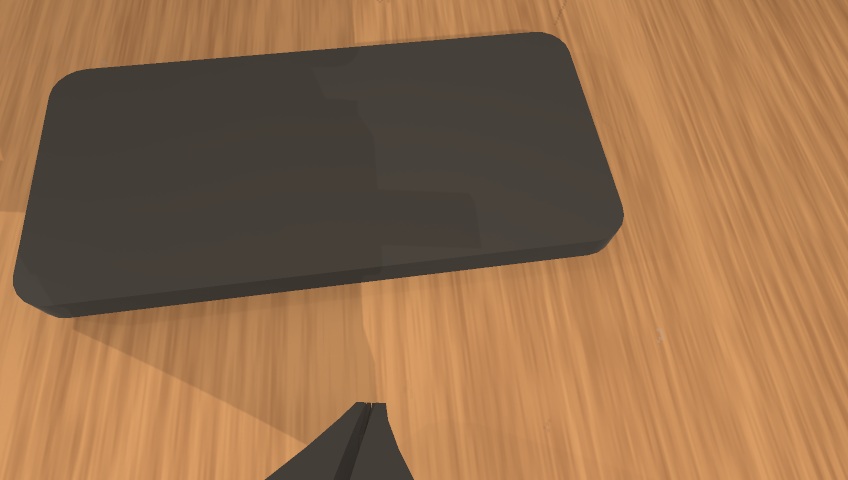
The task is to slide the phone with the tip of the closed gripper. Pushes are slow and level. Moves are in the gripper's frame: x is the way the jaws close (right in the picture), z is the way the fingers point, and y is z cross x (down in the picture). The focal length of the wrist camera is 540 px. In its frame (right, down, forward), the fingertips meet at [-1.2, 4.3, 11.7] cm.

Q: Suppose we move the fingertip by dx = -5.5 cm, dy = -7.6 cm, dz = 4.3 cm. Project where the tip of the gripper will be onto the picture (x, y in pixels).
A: [201, 108]

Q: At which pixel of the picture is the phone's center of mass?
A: [328, 158]

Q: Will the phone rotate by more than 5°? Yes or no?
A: Yes

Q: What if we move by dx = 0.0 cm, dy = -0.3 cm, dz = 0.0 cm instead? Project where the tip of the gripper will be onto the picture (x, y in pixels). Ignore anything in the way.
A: [371, 424]
